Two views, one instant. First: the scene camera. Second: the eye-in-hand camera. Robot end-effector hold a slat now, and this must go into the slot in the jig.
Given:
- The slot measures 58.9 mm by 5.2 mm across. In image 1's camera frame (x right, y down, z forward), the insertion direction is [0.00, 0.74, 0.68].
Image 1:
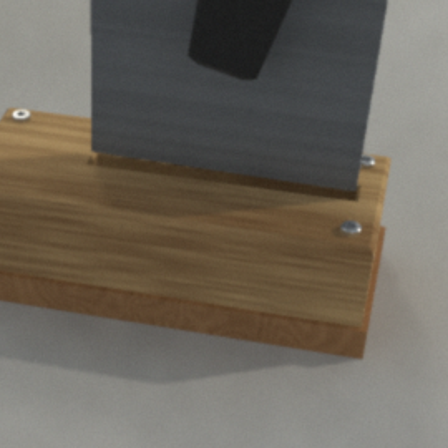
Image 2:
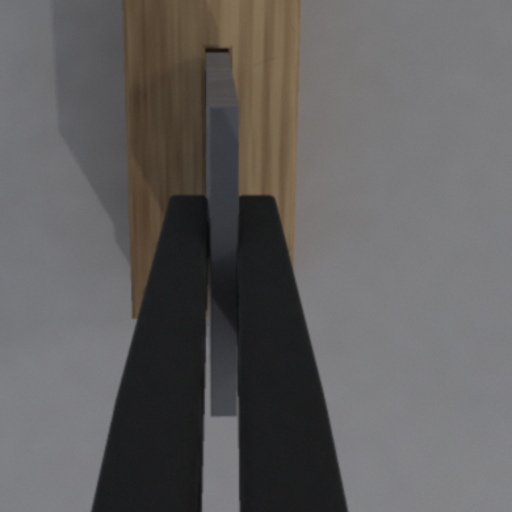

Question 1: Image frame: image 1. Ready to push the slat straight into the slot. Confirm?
Yes. It's lined up and straight, so guide it straight in.
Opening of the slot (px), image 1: (222, 174)
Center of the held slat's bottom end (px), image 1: (223, 166)
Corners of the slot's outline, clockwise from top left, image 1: (96, 151), (357, 186), (355, 199), (90, 163)
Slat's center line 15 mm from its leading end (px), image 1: (228, 103)
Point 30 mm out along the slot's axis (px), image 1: (229, 46)
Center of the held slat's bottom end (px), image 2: (217, 182)
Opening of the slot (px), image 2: (216, 178)
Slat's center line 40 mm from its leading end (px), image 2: (223, 254)
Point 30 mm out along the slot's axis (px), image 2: (215, 226)
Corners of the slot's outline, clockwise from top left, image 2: (204, 48), (228, 48), (228, 298), (205, 298)
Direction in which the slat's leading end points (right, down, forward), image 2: [-0.03, -0.31, 0.95]
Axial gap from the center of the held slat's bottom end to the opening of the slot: 2.1 mm
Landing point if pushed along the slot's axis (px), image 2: (217, 179)
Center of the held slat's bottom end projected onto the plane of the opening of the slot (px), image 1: (222, 174)
